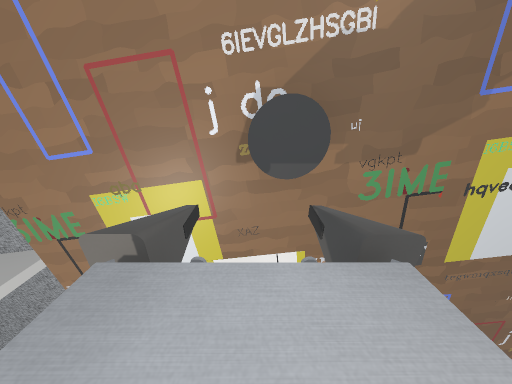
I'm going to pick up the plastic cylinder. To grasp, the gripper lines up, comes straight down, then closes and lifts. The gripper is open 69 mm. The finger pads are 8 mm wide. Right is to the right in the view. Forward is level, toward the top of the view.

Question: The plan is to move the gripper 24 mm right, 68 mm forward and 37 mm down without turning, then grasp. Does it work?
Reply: No
